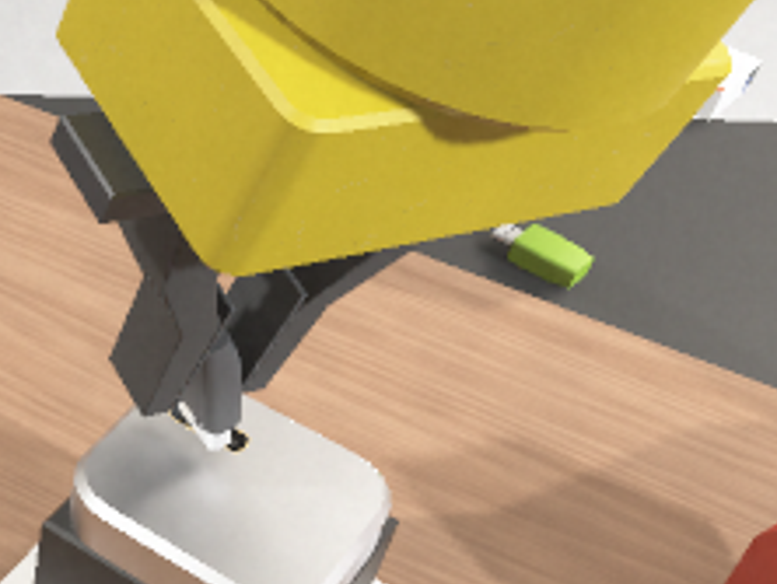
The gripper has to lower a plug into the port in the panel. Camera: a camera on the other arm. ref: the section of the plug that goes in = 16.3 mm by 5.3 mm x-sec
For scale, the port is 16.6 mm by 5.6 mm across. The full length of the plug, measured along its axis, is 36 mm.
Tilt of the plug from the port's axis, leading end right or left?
right
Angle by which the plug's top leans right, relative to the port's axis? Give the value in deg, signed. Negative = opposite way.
-8
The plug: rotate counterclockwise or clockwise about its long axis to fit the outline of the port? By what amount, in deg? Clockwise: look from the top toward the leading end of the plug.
counterclockwise, 26 deg
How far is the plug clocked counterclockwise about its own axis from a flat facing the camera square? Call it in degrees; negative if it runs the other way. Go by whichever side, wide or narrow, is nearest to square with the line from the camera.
29
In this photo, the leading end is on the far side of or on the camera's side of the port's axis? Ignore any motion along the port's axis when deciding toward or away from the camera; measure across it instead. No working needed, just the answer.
camera's side
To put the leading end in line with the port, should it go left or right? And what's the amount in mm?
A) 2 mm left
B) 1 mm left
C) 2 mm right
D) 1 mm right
C
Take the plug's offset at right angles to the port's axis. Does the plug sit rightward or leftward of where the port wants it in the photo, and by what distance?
Leftward, 2 mm
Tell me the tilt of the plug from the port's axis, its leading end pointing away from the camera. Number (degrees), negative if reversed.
16
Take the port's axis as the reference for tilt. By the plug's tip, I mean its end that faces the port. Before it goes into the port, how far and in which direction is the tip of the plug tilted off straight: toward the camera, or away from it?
16° away from the camera
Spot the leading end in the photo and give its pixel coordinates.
(201, 416)
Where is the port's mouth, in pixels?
(209, 426)
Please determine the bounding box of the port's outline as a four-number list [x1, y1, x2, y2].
[167, 400, 251, 454]
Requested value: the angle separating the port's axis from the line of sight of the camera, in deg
45 deg
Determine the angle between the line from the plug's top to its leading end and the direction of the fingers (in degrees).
25 deg
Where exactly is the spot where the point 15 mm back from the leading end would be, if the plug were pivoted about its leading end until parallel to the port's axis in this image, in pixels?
(214, 363)
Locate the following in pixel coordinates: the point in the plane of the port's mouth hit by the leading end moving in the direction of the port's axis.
(197, 433)
